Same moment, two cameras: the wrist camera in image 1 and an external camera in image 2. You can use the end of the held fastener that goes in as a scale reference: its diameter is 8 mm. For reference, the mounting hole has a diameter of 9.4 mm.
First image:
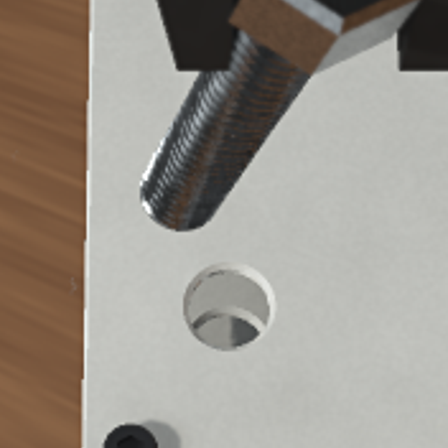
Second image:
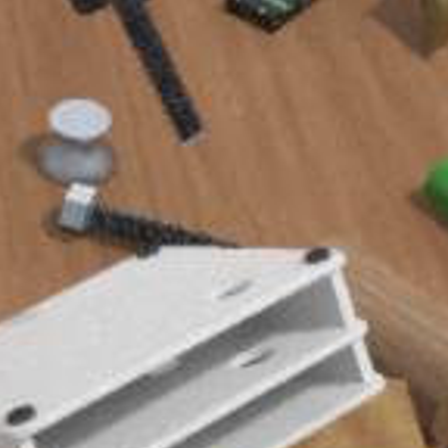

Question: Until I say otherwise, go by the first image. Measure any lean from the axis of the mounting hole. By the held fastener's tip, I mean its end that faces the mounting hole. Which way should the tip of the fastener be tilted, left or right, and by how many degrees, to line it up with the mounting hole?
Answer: Right, 14 degrees
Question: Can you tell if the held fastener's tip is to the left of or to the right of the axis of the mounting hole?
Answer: Left
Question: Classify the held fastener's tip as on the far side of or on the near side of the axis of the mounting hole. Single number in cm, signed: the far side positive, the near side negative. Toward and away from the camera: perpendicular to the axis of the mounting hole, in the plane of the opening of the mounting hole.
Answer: 0.00
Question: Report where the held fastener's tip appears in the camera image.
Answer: (178, 194)
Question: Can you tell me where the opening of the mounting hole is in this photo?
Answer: (229, 306)
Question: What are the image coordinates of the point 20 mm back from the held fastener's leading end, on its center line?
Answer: (230, 111)
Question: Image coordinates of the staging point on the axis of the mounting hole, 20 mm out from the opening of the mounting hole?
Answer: (231, 247)
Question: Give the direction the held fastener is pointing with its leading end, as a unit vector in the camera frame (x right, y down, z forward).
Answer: [-0.24, 0.21, 0.95]
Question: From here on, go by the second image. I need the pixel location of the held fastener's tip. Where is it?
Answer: (195, 139)
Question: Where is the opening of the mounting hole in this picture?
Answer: (230, 289)
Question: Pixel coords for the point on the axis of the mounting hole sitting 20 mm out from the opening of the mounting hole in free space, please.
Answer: (202, 205)
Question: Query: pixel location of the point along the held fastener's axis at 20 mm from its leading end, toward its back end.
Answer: (154, 56)
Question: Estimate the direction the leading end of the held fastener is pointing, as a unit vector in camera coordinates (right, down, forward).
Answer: [0.44, 0.90, 0.01]
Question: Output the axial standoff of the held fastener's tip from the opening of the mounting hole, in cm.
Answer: 3.53
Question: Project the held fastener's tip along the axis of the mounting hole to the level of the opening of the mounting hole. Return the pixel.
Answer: (244, 289)
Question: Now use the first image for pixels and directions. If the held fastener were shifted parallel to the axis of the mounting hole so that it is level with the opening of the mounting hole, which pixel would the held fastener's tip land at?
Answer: (183, 306)
